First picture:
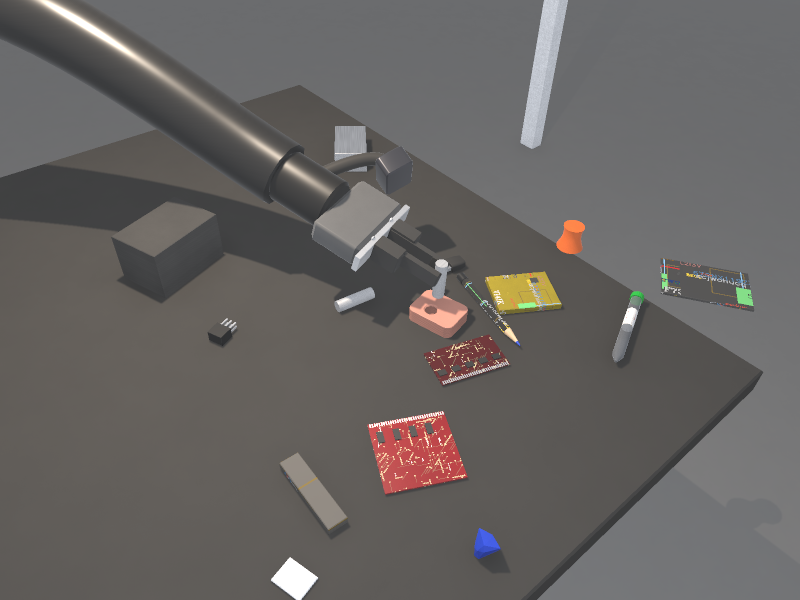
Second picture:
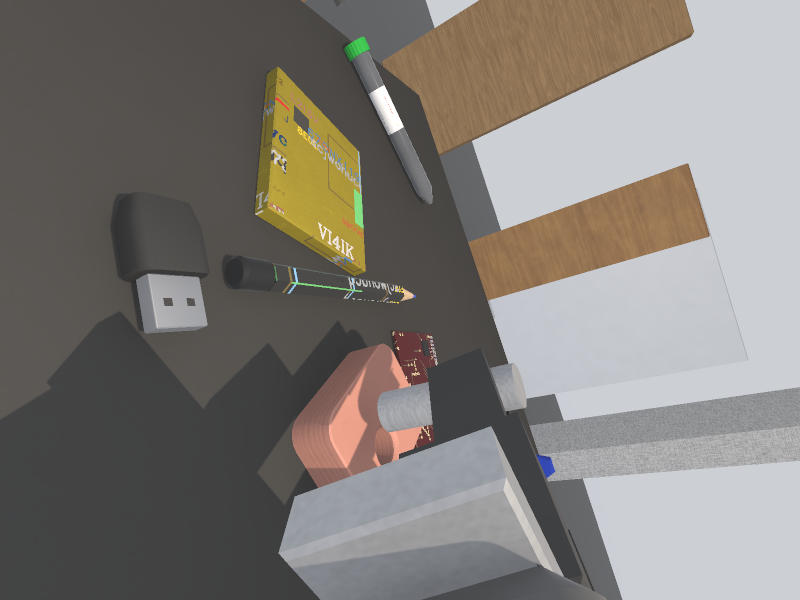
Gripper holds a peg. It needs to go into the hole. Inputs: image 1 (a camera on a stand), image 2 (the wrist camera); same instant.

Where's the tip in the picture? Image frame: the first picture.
(437, 294)
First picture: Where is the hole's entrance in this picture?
(431, 309)
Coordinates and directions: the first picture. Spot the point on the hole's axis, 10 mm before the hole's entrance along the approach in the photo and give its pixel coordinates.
(431, 301)
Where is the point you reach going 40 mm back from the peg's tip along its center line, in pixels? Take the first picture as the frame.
(441, 264)
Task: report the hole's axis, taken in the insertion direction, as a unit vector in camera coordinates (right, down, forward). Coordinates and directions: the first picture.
[-0.03, 0.74, 0.67]
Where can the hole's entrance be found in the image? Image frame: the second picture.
(387, 446)
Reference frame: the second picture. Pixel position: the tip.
(387, 411)
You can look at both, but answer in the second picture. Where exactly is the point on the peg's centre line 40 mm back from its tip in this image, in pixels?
(517, 385)
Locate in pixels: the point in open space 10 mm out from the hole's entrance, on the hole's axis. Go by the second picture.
(414, 442)
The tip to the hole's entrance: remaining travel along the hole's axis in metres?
0.0080 m
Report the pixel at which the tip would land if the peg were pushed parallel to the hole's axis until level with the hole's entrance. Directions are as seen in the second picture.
(366, 415)
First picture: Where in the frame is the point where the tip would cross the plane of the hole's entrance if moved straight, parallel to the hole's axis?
(437, 300)
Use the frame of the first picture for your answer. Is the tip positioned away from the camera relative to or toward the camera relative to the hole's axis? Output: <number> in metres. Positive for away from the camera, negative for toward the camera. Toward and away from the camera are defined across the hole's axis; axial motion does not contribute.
0.0135
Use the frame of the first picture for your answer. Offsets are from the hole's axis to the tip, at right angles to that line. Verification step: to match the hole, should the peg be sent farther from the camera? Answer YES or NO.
NO
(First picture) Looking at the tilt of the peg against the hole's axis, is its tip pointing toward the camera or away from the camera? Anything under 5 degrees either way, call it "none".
none
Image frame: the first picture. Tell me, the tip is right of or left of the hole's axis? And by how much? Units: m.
right, 0.0054 m
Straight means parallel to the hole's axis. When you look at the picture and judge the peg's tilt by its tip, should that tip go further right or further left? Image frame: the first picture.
The tip should go further right.
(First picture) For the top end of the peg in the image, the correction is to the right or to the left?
left
